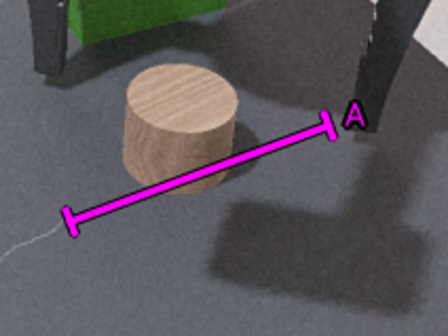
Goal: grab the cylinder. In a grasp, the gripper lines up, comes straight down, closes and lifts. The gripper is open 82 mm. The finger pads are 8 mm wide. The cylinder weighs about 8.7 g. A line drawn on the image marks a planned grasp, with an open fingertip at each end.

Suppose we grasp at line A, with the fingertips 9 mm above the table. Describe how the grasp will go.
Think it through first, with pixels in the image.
Open fingertips: (70, 221) and (328, 125)
Way in: clear.
The fingers overlap it by 12 mm from their tips.
They only catch its edge, so the first finger pushes it aside.
Answer: A finger catches its edge, and pushes it aside.
